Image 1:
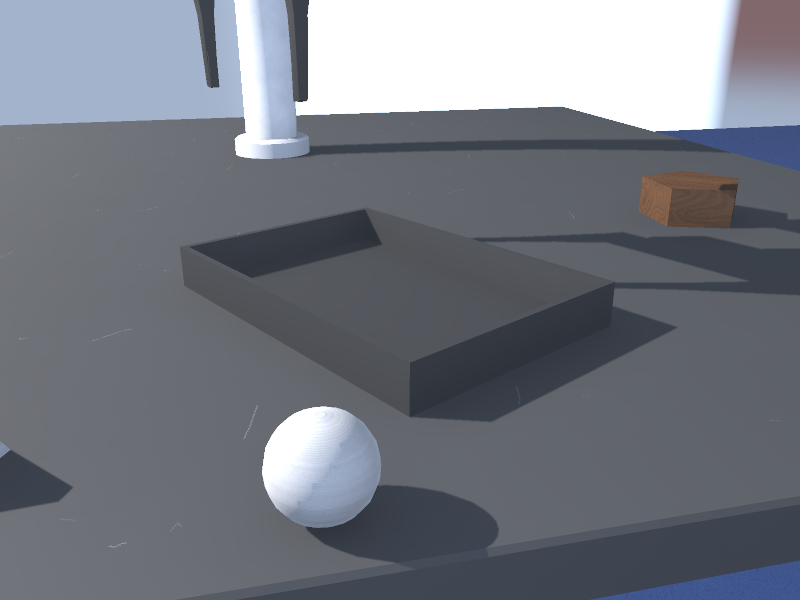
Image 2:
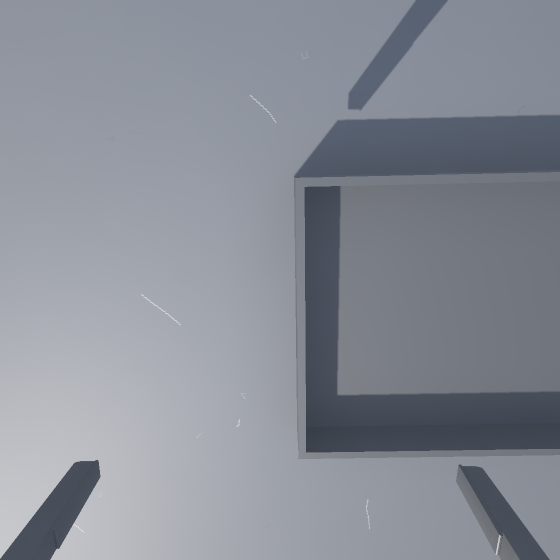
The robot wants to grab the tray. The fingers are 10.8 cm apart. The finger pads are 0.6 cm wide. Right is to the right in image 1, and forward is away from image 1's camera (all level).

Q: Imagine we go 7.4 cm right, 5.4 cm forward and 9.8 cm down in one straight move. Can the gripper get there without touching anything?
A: No
